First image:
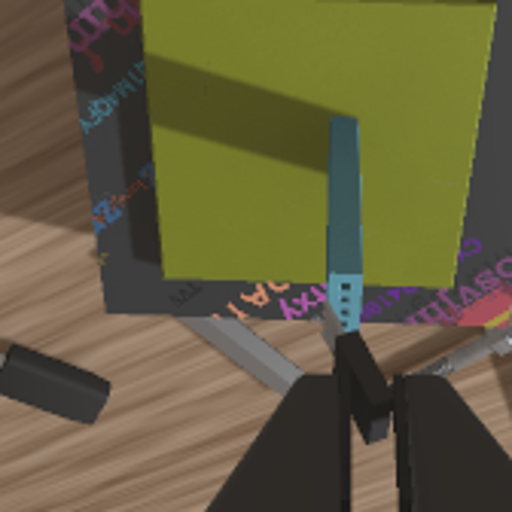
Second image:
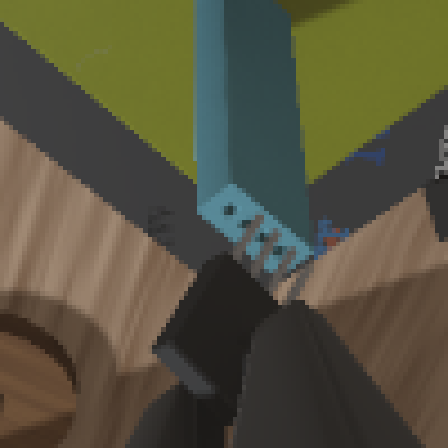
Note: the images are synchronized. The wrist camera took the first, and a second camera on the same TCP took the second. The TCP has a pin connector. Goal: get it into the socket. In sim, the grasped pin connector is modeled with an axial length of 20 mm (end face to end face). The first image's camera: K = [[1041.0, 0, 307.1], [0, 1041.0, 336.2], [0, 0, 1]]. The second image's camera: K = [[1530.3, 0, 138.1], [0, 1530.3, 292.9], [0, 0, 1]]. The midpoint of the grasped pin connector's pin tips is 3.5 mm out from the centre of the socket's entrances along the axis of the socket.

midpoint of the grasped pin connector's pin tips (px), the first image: (324, 316)
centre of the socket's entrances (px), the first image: (344, 306)
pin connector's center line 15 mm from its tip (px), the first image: (365, 394)
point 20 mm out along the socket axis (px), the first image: (344, 398)
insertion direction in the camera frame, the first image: [0.02, -0.67, 0.74]
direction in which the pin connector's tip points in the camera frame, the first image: [-0.39, -0.76, 0.52]
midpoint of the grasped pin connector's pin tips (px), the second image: (284, 241)
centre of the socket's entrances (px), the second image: (255, 231)
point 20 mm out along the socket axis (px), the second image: (263, 366)
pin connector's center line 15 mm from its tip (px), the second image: (222, 347)
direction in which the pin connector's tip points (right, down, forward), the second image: [0.45, -0.70, 0.55]
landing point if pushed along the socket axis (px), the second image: (283, 219)
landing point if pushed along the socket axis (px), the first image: (324, 301)
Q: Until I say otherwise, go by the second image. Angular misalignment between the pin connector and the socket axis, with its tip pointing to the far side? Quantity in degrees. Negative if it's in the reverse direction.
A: -7
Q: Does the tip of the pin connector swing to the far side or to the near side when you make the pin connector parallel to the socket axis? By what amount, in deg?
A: 7 degrees to the far side
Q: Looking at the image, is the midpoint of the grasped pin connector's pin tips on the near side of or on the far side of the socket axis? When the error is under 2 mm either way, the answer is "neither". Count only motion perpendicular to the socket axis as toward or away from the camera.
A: neither
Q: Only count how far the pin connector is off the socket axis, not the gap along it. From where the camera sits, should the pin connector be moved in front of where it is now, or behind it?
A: behind
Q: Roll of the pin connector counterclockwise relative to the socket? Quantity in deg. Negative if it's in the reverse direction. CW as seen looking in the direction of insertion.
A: 2
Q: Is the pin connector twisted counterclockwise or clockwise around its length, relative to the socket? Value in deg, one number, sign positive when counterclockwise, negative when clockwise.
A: 2
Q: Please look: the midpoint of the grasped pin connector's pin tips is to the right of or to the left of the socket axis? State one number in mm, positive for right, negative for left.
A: 2.9
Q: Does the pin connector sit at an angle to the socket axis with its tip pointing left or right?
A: right
